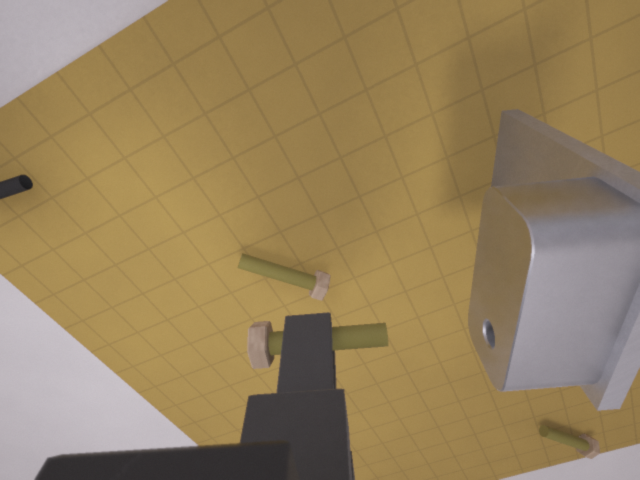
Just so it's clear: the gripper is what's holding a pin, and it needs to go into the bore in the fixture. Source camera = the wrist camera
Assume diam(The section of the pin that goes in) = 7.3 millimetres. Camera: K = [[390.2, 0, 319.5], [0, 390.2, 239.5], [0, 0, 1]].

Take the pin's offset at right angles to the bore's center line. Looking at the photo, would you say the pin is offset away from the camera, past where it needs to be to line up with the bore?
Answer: Yes
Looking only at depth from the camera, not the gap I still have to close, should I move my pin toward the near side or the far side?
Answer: Toward the near side.
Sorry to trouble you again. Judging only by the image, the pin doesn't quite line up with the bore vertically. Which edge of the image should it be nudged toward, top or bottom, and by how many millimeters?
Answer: Bottom, 2.5 mm
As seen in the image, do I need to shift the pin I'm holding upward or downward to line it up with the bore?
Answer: downward
